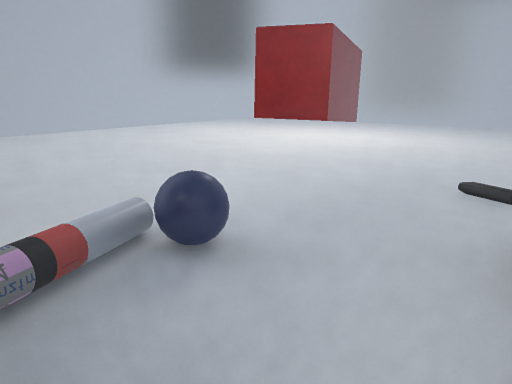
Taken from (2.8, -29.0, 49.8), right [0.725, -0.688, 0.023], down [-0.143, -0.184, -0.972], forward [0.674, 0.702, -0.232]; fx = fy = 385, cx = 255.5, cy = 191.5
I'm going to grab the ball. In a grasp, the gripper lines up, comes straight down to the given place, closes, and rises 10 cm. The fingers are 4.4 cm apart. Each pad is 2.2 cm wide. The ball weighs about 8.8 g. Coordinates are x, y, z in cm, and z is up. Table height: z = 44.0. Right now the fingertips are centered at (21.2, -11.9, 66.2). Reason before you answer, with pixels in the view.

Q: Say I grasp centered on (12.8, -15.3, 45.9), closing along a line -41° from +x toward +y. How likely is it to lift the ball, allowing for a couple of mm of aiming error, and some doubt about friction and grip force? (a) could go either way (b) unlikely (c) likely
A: Open fingertips: (154, 189) and (253, 190)
Their height above the table: 1.9 cm
Way in: clear.
The fingers overlap it by 1.1 cm from their tips.
They meet a corner or a slope.
That's too steep for friction to hold.
Answer: b
